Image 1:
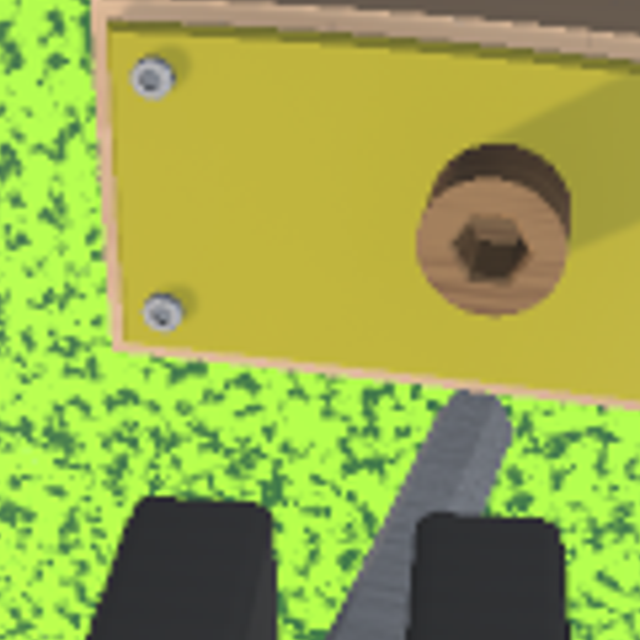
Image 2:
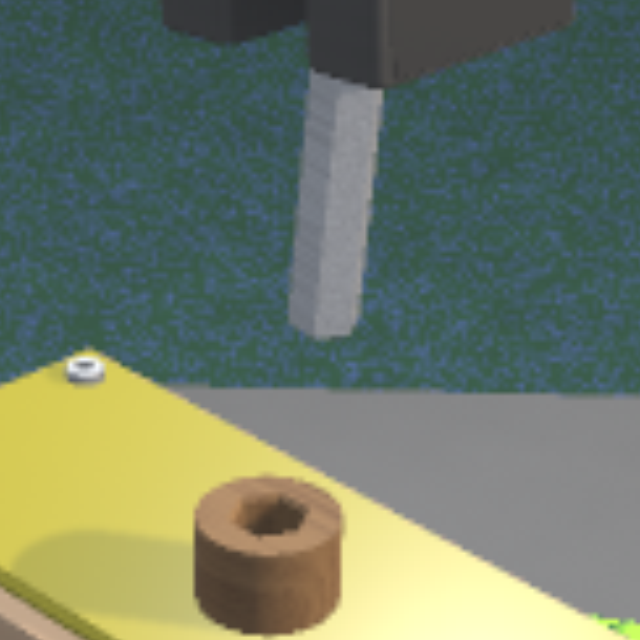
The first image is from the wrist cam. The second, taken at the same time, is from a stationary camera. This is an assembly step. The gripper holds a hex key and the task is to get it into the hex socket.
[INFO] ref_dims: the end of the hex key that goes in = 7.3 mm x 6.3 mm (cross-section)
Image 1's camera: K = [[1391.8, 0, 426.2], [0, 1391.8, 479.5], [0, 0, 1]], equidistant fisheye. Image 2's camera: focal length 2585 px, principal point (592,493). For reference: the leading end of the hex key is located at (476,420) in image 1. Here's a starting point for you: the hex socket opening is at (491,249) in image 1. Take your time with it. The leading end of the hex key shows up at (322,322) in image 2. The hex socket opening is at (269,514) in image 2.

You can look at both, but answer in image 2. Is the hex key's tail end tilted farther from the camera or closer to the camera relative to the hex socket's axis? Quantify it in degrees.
5.5 degrees closer
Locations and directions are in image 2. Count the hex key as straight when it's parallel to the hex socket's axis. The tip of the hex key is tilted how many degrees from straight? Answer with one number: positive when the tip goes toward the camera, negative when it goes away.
-5.5°
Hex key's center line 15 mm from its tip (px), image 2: (335,193)
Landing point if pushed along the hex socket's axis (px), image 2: (318,481)
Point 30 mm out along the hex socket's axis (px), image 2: (273,248)
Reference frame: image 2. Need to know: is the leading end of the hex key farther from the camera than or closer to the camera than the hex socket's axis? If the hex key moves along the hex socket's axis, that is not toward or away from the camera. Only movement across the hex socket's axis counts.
Farther
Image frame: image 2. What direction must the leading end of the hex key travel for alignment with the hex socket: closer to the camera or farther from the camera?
Closer
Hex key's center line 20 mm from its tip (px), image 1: (419,547)
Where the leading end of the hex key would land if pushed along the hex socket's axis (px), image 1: (496,323)
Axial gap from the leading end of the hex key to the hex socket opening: 18.6 mm
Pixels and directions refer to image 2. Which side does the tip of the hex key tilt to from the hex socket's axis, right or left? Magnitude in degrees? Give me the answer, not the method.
3.5 degrees left
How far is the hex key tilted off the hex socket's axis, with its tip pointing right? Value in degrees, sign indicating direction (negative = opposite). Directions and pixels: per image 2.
-3.5
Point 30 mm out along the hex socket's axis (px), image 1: (453,408)
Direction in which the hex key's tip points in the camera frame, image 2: [-0.15, 0.79, 0.60]
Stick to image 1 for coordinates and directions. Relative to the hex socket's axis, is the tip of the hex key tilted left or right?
Right
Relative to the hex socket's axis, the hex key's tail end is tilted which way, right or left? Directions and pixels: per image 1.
Left
